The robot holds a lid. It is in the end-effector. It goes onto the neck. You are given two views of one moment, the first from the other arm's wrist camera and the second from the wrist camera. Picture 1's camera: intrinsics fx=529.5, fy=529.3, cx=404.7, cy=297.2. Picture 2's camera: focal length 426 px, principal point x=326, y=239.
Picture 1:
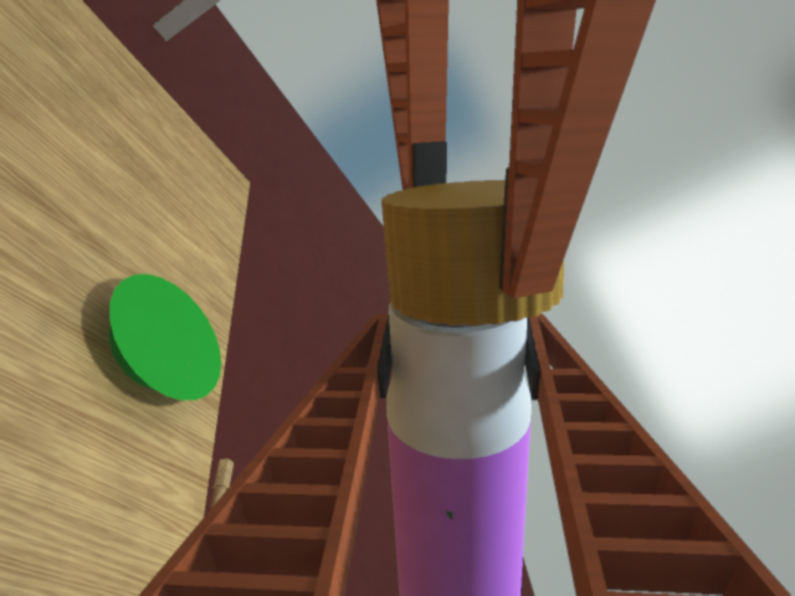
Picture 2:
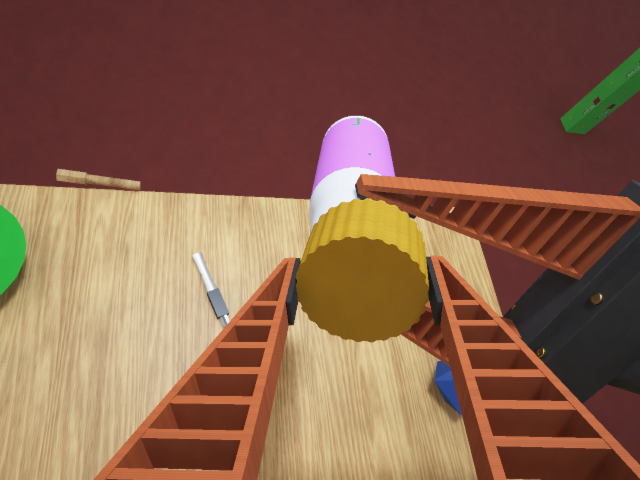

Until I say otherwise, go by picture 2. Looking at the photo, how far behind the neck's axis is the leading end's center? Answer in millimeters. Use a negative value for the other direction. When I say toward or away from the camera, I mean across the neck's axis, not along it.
-3

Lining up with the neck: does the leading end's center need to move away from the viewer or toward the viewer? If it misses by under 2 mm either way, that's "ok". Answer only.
Away

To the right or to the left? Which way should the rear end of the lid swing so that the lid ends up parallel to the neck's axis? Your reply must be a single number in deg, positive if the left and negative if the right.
-5
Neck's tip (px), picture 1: x=457, y=302
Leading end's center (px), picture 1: x=474, y=293
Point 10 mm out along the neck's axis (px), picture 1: x=456, y=264
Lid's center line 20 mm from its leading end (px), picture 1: x=471, y=209
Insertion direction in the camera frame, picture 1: [0.04, 0.92, 0.40]
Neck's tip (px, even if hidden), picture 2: x=353, y=251
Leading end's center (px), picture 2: x=365, y=250
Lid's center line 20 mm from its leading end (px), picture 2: x=361, y=285
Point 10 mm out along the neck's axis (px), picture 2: x=353, y=267
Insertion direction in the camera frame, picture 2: [0.06, -0.52, 0.85]
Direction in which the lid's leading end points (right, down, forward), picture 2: [0.14, -0.52, 0.84]
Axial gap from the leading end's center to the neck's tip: 3 mm
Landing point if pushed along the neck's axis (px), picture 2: x=365, y=245
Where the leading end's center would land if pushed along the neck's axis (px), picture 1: x=474, y=306

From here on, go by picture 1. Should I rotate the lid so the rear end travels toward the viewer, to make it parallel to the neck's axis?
Yes

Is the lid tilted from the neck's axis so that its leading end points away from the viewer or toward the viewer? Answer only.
Toward

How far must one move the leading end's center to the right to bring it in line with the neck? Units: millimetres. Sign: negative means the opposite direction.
-4

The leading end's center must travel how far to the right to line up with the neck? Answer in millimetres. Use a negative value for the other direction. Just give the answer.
-4
